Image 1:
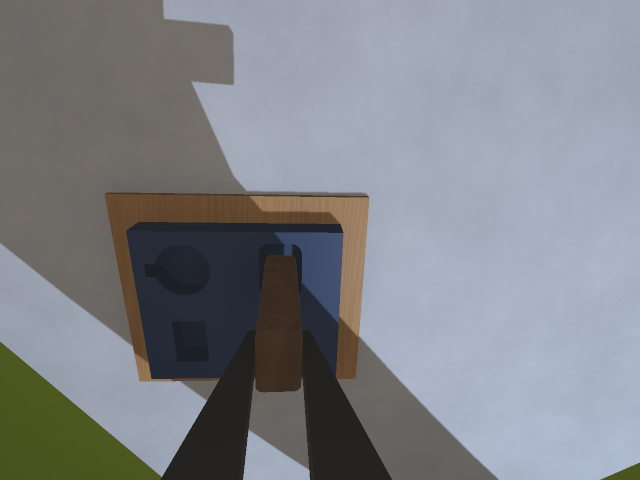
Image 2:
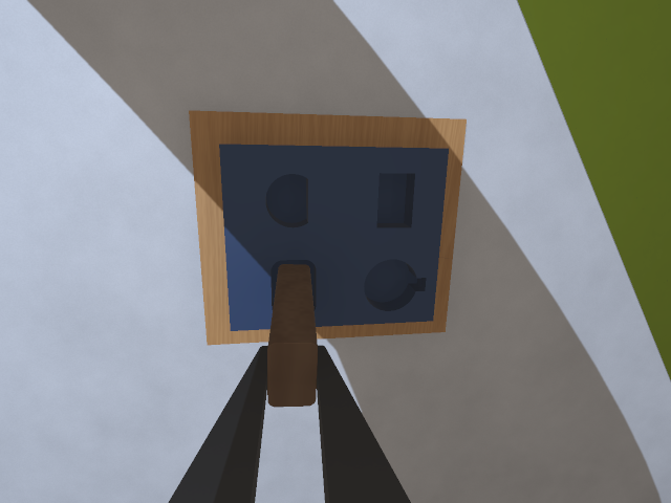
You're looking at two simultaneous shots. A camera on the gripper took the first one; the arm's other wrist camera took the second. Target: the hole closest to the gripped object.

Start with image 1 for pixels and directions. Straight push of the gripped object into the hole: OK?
Not yet. Swing the gripped object's rear end 2.3 degrees left and 3.2 degrees away from the camera, pivoting on its leading end. Then slide it straight in.
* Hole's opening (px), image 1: (280, 270)
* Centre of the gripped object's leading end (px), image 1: (280, 276)
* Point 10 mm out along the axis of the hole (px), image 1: (279, 278)
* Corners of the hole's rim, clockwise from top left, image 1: (257, 243), (302, 243), (301, 296), (259, 296)
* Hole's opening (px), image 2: (293, 289)
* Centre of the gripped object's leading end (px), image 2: (293, 286)
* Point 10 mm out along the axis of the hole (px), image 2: (294, 295)
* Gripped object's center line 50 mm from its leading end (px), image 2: (293, 332)
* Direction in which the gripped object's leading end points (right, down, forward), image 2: [-0.10, -0.30, 0.95]
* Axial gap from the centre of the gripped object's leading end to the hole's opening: 2.5 mm
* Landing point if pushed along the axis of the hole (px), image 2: (293, 285)
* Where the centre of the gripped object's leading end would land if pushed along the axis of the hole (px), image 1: (280, 274)
